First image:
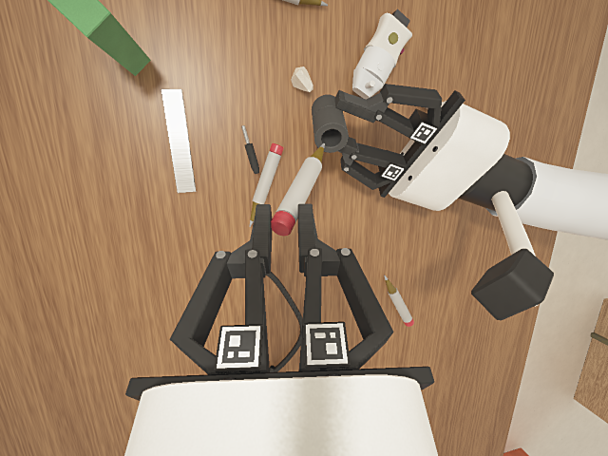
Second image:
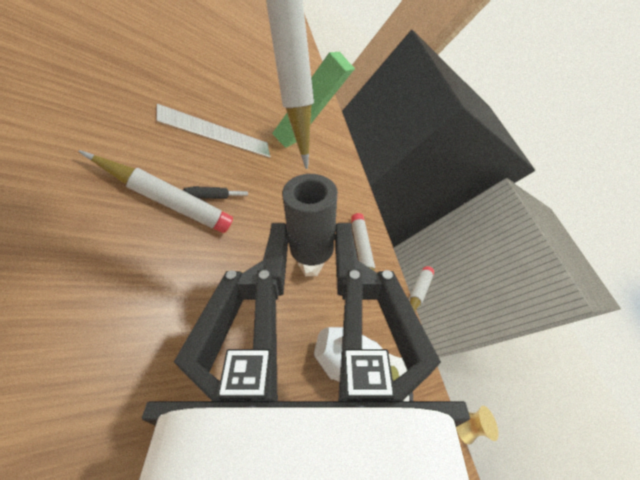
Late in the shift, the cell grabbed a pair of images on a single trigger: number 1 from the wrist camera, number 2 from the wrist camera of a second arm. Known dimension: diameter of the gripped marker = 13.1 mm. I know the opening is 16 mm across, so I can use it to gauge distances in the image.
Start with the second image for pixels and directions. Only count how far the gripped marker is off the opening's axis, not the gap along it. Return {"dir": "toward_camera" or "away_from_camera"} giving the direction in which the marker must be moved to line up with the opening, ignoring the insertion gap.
{"dir": "toward_camera"}
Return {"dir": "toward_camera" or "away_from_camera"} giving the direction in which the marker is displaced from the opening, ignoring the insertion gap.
{"dir": "away_from_camera"}
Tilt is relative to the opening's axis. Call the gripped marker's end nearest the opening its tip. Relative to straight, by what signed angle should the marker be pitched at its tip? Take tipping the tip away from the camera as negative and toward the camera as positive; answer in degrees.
-20°
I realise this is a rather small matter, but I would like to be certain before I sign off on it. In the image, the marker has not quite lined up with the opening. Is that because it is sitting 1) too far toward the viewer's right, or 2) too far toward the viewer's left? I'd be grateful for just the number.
2
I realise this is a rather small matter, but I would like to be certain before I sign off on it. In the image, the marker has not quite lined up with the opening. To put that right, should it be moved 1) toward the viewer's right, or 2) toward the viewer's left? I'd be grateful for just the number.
1
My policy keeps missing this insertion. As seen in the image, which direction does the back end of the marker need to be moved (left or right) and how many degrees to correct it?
Right, 5 degrees
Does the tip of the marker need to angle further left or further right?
Further left
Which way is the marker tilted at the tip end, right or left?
Right
